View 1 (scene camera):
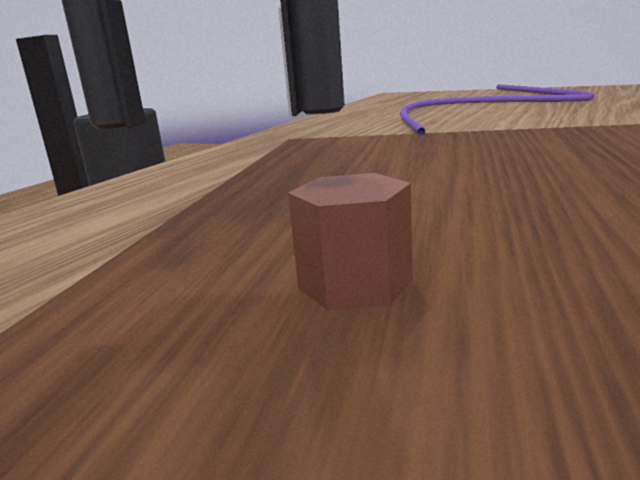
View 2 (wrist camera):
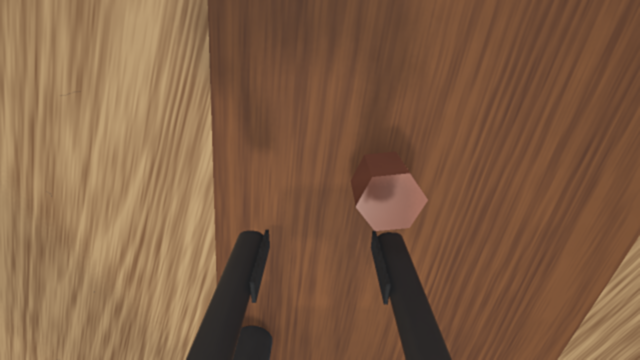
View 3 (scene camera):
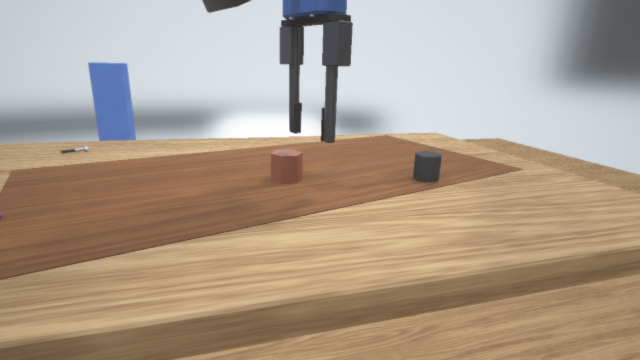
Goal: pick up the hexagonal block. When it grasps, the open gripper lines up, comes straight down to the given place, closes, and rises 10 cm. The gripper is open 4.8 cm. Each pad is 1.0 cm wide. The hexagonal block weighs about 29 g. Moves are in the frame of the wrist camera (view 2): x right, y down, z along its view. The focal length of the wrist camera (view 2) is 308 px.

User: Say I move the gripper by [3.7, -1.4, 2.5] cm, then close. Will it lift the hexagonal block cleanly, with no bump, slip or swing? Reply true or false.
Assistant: true
